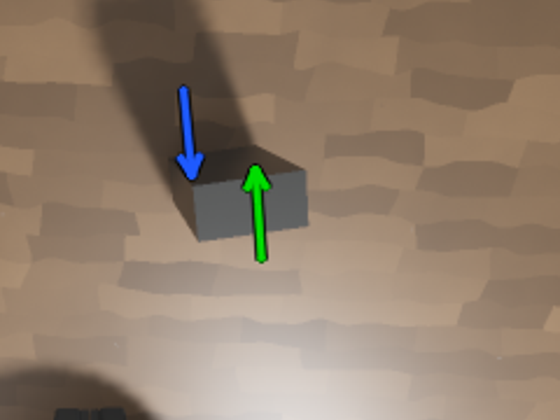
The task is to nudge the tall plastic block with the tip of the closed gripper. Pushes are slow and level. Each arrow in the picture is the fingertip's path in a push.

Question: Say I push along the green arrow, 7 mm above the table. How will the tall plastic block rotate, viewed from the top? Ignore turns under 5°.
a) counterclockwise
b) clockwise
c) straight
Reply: a
